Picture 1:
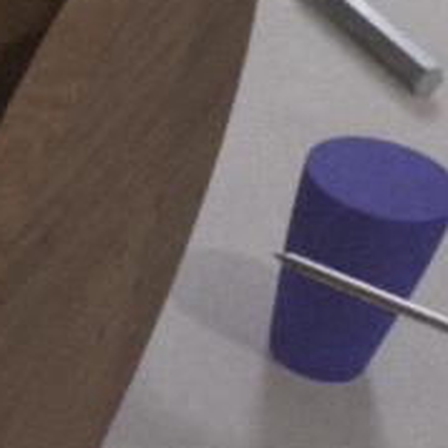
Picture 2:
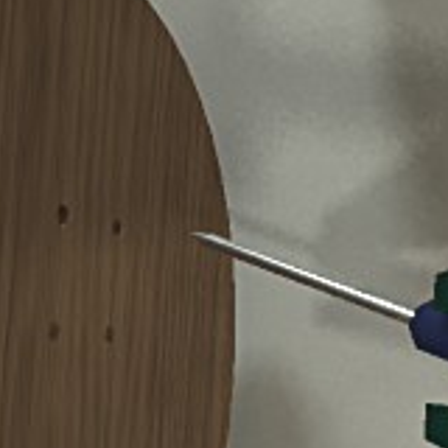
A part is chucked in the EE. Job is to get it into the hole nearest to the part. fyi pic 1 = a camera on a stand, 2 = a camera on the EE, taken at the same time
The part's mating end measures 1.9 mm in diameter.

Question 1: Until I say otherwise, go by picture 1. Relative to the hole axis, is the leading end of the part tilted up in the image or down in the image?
Up

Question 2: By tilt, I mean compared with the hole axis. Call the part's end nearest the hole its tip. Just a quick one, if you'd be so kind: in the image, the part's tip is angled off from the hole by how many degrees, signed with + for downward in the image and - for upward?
-2°

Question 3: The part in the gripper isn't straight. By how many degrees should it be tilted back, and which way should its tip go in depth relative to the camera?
18°, tip toward the camera

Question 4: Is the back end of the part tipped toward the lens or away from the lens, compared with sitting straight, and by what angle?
Toward the lens, 18°

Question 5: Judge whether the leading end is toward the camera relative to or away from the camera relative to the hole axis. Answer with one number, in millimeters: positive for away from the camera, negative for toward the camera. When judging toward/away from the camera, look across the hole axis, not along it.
-1.2
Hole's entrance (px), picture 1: (159, 202)
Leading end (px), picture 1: (272, 253)
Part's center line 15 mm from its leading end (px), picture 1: (365, 292)
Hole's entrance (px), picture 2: (63, 214)
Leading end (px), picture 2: (190, 233)
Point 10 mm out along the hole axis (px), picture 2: (131, 217)
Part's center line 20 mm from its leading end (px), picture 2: (320, 282)
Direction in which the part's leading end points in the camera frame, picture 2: [-0.87, -0.33, 0.36]
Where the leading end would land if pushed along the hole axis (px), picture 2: (64, 227)
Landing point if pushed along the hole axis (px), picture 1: (155, 210)

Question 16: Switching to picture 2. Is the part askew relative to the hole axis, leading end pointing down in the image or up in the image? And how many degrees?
15 deg up

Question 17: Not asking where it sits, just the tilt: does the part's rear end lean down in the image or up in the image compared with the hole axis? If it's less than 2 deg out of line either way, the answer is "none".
Down
